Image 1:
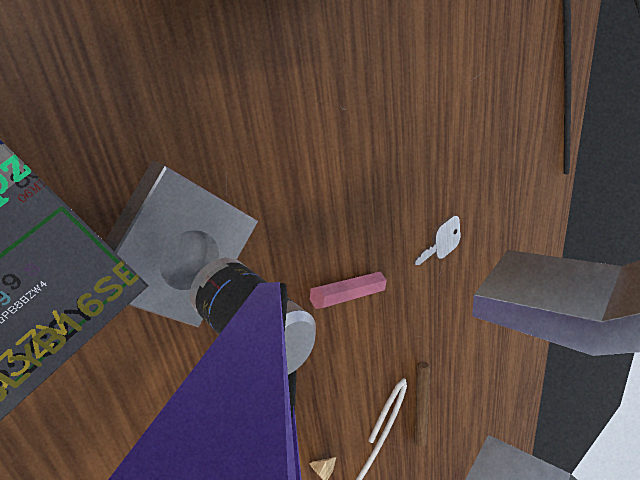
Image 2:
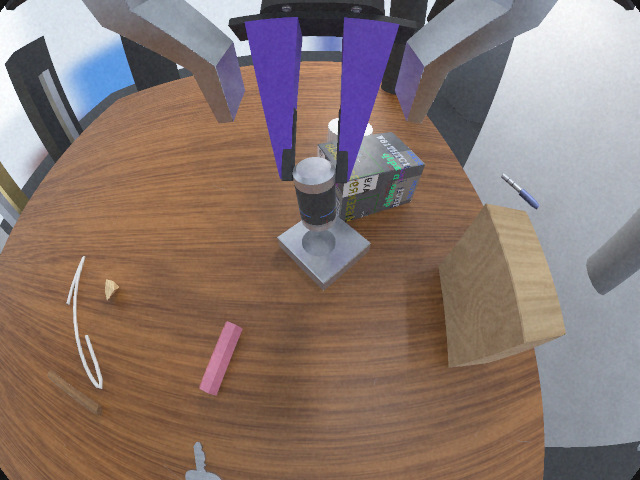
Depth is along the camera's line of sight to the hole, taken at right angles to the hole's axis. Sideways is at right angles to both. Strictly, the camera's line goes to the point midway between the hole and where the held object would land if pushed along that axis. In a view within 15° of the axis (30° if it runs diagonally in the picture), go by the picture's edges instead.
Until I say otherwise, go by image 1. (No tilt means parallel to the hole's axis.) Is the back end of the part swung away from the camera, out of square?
Yes
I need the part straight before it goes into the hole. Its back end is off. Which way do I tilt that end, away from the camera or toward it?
Toward the camera.
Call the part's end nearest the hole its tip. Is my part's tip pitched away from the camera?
No.
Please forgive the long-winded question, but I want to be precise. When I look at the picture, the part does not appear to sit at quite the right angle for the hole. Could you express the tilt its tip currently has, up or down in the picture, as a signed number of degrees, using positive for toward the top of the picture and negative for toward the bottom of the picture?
+2°
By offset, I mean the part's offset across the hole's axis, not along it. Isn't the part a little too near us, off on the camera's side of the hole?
Yes
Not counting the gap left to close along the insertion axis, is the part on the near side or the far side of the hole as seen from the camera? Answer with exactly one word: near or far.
near
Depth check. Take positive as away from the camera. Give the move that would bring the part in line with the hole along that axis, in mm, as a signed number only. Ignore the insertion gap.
+1
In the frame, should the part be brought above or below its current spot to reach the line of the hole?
Above
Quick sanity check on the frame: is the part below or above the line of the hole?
Below
